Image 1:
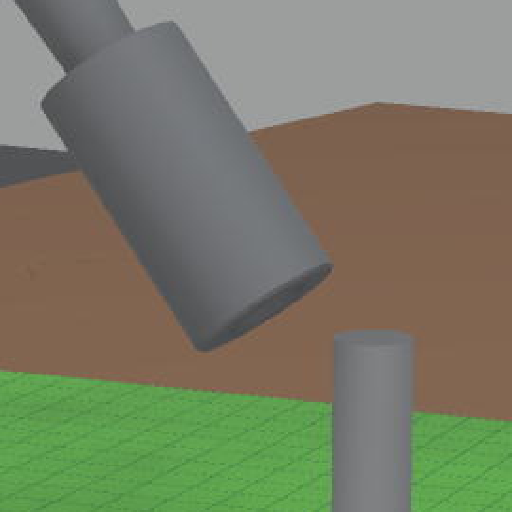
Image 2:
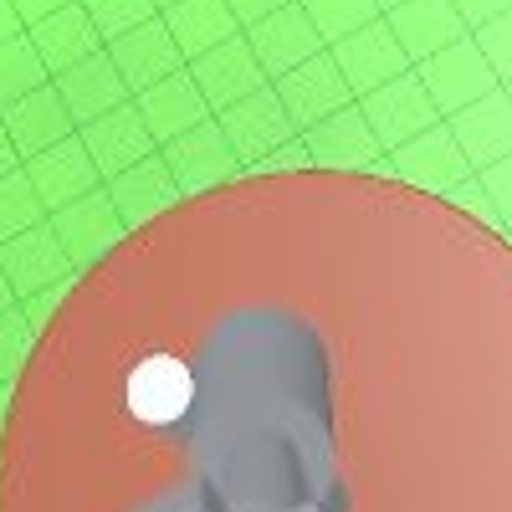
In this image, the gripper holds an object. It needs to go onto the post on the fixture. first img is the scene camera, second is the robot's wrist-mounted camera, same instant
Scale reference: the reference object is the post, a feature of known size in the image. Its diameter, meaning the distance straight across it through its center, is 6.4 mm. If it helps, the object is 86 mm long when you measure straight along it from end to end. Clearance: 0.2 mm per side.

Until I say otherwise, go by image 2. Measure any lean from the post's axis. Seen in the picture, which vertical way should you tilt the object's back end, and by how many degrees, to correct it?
Up, 34°
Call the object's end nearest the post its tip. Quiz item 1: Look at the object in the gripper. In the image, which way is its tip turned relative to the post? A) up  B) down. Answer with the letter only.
A
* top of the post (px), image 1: (373, 337)
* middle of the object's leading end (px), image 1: (267, 310)
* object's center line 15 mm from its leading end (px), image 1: (160, 145)
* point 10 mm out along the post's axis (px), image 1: (375, 212)
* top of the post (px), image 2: (159, 389)
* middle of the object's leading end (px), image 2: (261, 368)
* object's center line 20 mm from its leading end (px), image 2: (261, 451)
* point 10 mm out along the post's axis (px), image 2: (123, 364)
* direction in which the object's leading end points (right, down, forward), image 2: [0.00, -0.24, 0.97]
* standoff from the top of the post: 4 mm
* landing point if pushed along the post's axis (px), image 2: (273, 378)
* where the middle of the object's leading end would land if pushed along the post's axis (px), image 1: (266, 356)
